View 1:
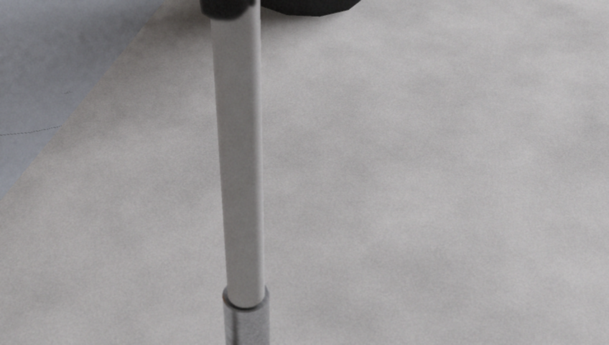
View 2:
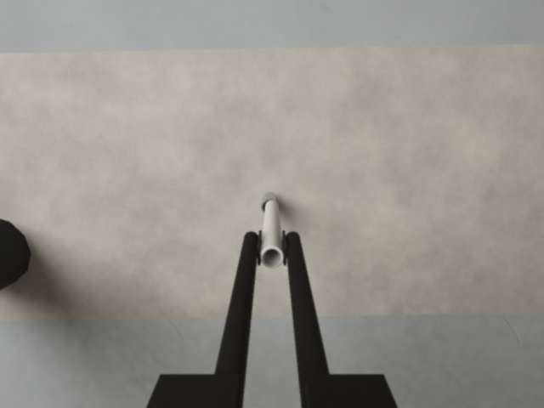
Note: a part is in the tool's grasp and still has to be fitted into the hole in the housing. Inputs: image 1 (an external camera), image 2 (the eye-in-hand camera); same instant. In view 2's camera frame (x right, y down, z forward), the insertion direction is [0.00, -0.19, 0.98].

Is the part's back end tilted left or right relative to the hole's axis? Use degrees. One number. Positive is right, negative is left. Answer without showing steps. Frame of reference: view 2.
0
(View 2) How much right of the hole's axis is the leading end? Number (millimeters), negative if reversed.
2
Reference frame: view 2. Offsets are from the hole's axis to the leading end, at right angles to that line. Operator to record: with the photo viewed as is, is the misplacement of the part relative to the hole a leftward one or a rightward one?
Rightward
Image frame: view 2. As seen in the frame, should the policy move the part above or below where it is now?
Below
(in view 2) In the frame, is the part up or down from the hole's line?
It's up from the line in the frame.
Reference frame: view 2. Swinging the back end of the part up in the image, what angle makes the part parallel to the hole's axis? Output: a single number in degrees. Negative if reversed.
0
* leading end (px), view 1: (246, 293)
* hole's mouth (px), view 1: (245, 293)
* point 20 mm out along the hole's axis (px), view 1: (243, 242)
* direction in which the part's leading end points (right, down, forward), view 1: [-0.02, 0.77, 0.64]
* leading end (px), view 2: (271, 206)
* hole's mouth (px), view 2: (269, 207)
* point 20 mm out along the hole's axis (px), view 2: (269, 212)
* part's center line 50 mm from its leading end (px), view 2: (271, 222)
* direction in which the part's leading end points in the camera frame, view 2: [0.00, -0.19, 0.98]
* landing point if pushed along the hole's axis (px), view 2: (271, 206)
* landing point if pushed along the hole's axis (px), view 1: (246, 299)
